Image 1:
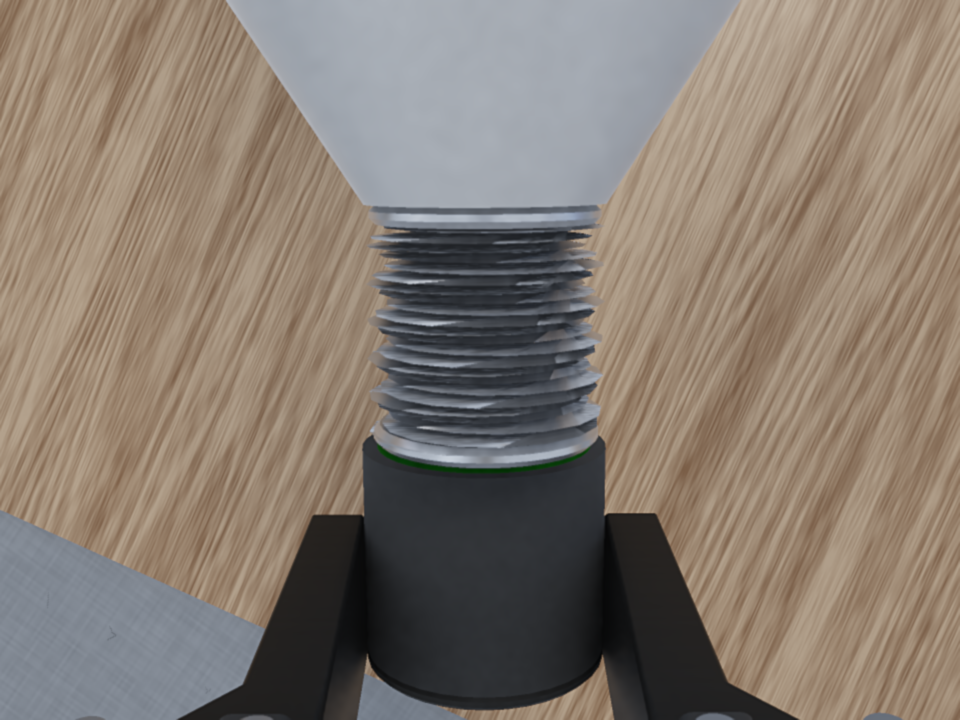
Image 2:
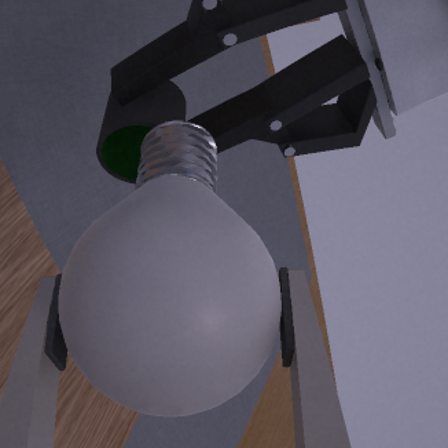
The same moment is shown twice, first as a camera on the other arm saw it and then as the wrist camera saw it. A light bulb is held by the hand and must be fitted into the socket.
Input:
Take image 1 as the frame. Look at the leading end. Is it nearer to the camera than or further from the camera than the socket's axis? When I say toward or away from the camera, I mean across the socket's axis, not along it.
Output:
nearer

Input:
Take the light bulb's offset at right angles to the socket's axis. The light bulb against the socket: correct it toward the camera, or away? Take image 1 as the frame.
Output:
away

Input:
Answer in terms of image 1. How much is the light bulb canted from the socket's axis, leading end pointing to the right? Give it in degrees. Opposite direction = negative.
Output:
0
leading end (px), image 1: [485, 438]
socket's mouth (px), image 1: [483, 442]
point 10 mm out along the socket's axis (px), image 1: [483, 366]
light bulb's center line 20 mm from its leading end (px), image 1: [485, 259]
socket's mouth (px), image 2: [139, 154]
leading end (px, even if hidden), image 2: [179, 147]
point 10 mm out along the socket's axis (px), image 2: [136, 174]
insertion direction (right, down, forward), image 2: [-0.03, -0.85, 0.52]
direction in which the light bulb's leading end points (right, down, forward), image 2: [-0.03, -0.85, 0.52]
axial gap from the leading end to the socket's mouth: 5 mm
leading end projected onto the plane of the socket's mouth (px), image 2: [179, 137]
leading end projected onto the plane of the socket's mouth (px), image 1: [486, 481]
